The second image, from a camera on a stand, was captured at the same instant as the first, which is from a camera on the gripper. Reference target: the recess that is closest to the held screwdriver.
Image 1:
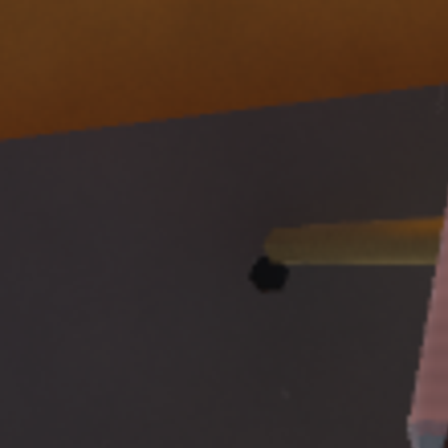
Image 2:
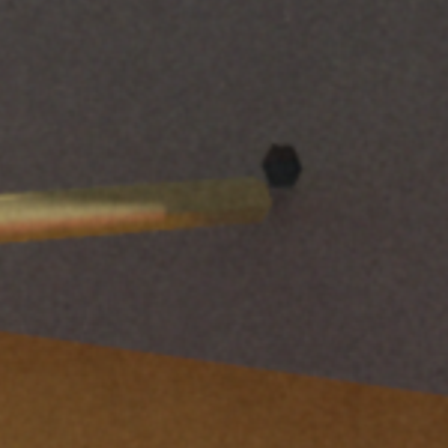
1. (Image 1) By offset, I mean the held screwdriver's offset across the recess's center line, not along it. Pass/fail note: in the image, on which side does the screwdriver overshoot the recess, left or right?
Right

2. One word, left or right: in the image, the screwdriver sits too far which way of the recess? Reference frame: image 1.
right

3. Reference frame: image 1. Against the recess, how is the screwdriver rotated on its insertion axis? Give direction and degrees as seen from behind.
Clockwise 10°

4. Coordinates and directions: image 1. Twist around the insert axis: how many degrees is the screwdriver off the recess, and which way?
10°, clockwise

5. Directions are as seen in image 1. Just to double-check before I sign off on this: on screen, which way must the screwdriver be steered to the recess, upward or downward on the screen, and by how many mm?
Downward, 2.8 mm

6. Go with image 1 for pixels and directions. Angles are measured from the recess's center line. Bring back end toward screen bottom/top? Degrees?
Toward screen bottom, 3°

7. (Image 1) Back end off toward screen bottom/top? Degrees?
Toward screen top, 3°

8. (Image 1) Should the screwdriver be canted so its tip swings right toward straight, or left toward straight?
Right

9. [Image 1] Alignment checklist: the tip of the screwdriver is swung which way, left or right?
left
